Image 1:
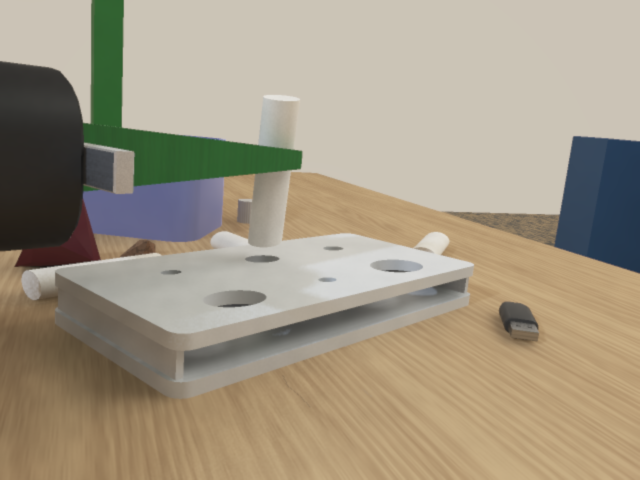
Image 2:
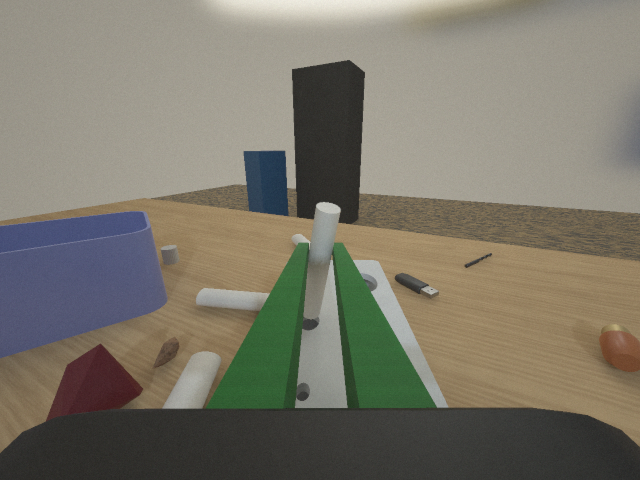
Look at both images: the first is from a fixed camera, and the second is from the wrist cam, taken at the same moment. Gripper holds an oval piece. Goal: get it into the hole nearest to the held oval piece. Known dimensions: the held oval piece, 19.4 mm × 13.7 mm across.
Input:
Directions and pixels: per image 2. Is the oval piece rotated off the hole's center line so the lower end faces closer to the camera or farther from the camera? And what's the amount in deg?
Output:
6° farther
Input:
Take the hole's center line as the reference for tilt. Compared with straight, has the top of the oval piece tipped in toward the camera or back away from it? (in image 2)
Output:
It has tipped 6 degrees in toward the camera.
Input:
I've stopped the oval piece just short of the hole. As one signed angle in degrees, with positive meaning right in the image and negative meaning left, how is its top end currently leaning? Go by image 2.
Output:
9°
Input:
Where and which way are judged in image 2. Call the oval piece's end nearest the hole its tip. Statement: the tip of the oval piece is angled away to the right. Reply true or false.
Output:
false
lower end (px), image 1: (264, 241)
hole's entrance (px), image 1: (262, 258)
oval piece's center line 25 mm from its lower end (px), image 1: (270, 193)
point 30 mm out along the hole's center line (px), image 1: (266, 199)
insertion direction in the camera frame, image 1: [-0.08, 0.97, 0.21]
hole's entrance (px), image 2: (309, 320)
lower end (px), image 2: (310, 309)
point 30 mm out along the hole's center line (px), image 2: (308, 281)
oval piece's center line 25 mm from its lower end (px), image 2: (315, 277)
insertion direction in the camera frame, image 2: [0.01, 0.94, 0.33]
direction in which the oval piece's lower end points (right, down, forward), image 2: [-0.16, 0.90, 0.41]
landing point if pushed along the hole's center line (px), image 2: (310, 320)
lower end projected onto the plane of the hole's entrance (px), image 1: (263, 259)
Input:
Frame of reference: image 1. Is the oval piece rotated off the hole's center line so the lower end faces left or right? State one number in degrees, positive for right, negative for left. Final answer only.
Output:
-3
